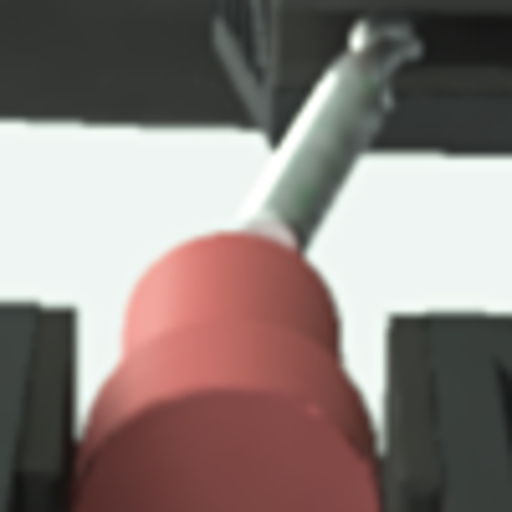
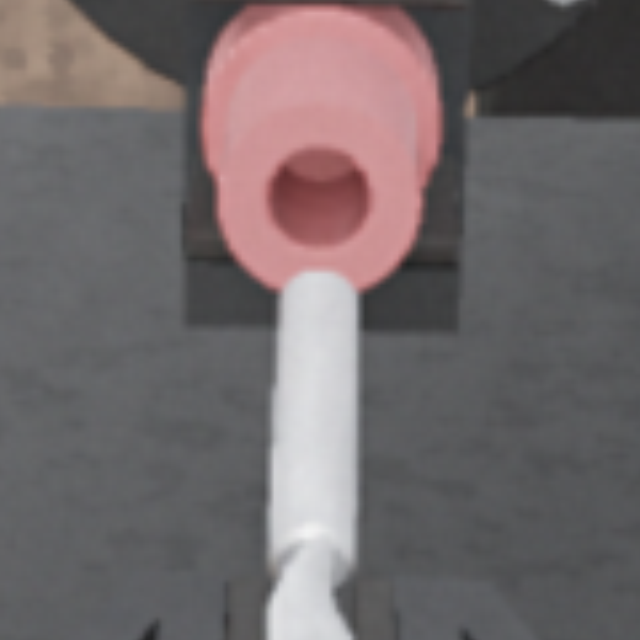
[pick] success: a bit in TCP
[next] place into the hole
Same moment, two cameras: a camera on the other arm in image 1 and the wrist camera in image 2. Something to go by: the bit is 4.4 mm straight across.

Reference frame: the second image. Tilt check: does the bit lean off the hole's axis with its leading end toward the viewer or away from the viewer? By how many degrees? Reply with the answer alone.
12 degrees toward
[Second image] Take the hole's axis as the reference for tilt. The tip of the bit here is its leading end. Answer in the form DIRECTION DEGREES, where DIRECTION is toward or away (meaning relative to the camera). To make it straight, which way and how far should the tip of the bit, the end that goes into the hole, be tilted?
away 12
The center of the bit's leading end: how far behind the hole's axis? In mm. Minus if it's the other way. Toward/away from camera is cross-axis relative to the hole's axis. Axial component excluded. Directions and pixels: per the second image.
1.8
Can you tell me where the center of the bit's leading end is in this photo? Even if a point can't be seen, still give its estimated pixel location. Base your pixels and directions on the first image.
x=266, y=248
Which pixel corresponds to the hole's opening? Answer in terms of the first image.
x=232, y=334
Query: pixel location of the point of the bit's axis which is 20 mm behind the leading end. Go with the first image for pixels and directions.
x=333, y=134
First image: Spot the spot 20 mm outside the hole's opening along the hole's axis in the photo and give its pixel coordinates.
x=235, y=203
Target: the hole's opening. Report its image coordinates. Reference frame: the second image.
x=319, y=201
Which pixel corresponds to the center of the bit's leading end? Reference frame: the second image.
x=319, y=301
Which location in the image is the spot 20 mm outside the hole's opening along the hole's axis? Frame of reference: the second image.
x=316, y=308
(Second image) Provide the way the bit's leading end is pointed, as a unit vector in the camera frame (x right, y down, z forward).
[0.00, -0.59, 0.81]
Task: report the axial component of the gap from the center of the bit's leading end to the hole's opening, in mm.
13.2
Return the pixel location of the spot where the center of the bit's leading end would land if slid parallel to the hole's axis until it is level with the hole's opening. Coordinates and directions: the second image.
x=321, y=231
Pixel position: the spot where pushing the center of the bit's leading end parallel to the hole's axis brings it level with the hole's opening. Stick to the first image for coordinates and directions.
x=266, y=337
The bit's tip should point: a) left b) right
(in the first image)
b
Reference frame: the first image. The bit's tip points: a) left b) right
a
